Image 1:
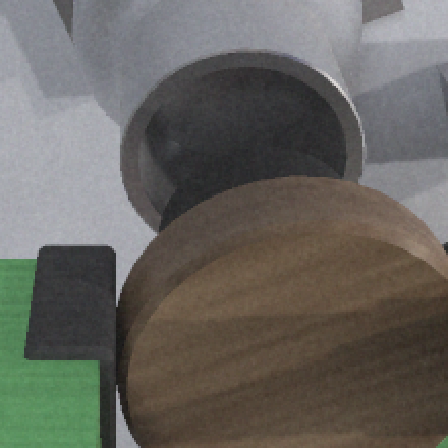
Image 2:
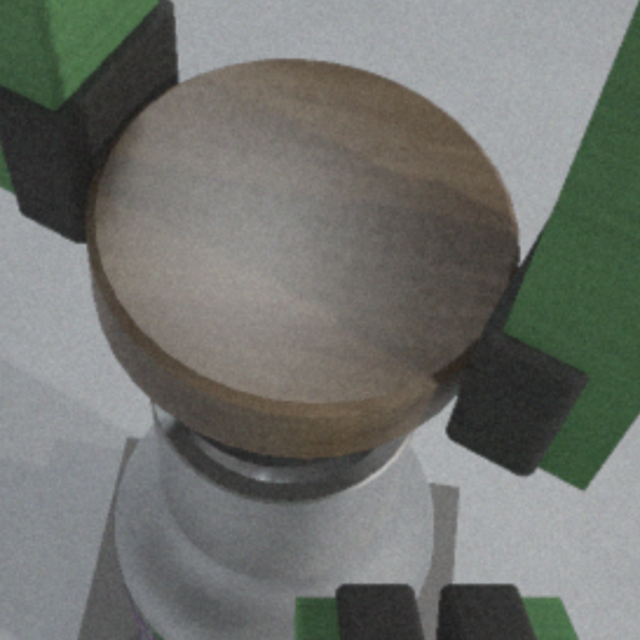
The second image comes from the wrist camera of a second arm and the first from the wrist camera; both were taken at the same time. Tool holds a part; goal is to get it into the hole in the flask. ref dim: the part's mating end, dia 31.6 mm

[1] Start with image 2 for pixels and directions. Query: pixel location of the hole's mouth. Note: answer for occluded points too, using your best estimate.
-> (286, 376)

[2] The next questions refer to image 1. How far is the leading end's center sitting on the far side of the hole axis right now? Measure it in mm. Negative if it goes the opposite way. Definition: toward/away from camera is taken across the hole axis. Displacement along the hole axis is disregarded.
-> 5

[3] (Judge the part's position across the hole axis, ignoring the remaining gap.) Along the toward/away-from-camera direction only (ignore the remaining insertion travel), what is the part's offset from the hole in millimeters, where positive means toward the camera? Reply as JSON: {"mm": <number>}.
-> {"mm": -5}

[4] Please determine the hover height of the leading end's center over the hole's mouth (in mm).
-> 13 mm

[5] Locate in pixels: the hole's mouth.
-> (242, 161)

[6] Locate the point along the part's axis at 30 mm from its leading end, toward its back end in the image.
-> (302, 378)

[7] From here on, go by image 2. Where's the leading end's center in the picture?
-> (279, 360)

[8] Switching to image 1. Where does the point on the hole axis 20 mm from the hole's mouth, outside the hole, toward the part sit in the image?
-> (256, 235)

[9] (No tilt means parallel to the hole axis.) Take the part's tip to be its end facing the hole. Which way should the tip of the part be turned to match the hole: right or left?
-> Right

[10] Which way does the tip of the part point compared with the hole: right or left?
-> Left

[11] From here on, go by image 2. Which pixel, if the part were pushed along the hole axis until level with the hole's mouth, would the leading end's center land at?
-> (276, 407)

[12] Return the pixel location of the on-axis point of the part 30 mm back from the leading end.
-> (305, 217)

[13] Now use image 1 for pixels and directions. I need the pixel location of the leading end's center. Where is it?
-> (258, 234)

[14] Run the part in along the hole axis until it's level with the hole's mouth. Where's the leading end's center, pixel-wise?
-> (249, 187)

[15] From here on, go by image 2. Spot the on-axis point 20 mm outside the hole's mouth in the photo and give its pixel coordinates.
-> (292, 295)

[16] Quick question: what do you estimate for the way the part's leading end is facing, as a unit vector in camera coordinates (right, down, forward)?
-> [-0.07, 0.46, 0.88]
